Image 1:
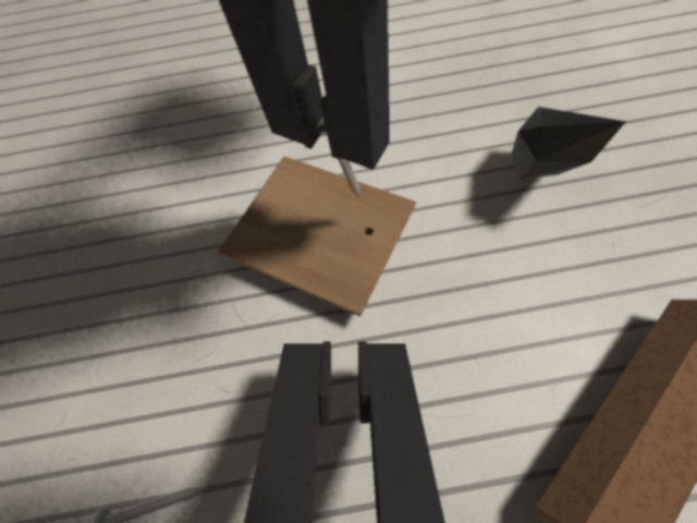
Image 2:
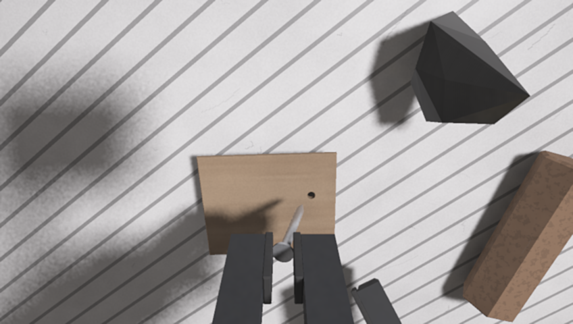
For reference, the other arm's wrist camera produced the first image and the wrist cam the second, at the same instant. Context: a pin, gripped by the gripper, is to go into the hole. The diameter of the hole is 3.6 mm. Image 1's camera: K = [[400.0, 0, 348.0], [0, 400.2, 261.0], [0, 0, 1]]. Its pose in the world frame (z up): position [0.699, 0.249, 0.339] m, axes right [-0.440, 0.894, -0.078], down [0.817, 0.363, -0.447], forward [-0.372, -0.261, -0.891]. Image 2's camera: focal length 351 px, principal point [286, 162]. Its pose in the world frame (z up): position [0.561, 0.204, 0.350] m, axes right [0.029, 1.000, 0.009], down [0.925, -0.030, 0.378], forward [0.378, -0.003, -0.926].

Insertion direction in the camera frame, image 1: [0.08, 0.45, 0.89]
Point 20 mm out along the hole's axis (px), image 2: [315, 219]
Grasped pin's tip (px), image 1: [359, 198]
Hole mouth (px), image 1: [368, 231]

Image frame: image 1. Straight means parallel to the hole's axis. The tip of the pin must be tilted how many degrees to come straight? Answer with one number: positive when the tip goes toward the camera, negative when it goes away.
-7°

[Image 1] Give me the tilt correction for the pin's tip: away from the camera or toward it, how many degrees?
Away from the camera, 7°
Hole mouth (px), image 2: [311, 195]
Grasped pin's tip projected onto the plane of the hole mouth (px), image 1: [361, 219]
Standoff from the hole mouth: 13.8 mm
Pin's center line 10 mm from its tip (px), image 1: [350, 177]
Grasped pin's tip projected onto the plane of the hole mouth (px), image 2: [300, 188]
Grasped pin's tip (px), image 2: [302, 204]

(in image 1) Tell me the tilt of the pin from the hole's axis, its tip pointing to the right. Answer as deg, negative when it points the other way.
12

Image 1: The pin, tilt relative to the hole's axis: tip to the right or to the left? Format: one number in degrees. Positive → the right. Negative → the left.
12

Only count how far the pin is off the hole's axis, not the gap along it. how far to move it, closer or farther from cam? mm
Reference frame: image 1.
closer, 5.1 mm

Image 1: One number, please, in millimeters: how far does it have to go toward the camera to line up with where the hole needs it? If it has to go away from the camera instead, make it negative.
+5.1 mm
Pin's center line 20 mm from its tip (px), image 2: [290, 232]
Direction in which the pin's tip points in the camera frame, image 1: [0.29, 0.52, 0.80]

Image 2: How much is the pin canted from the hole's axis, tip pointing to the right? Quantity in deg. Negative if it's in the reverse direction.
14

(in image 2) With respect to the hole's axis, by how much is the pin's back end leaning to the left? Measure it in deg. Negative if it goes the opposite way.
14
